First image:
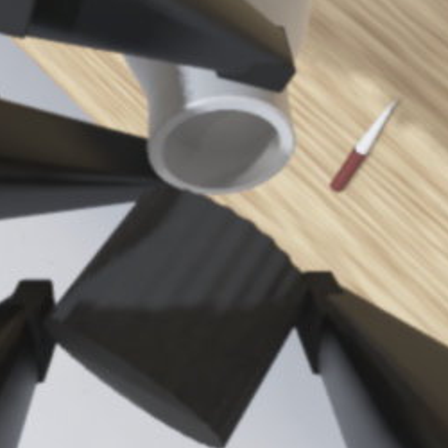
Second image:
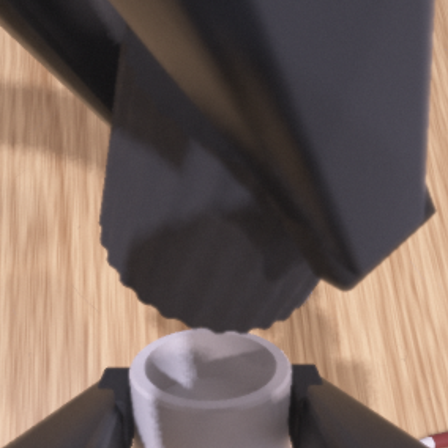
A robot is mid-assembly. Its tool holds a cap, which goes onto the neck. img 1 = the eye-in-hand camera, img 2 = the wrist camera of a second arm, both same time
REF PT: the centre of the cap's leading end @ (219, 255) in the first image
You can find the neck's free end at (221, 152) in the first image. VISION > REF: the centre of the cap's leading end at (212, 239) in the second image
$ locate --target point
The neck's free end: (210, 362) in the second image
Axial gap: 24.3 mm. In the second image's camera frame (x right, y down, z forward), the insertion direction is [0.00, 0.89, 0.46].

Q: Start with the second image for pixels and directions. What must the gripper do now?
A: Tilt the cap's back end 16° left and 31° away from the camera, pivoting on its leading end. Shift the cap 1 mm left and 2 mm away from the camera. Then guide it straight on.
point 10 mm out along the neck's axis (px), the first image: (225, 192)
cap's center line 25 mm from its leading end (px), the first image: (141, 370)
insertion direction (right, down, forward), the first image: [-0.03, -0.86, 0.51]
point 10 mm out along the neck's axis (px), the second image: (209, 314)
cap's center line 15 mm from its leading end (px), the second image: (242, 167)
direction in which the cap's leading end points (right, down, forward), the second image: [-0.29, 0.51, 0.81]
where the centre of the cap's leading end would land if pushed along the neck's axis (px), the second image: (213, 368)
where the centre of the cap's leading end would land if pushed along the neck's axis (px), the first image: (211, 152)

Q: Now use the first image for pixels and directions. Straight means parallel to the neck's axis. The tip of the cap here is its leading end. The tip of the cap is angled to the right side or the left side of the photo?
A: It is angled to the right side.

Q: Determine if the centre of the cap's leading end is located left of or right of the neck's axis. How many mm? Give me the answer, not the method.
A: left, 2 mm

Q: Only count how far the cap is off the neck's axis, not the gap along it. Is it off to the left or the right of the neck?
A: left
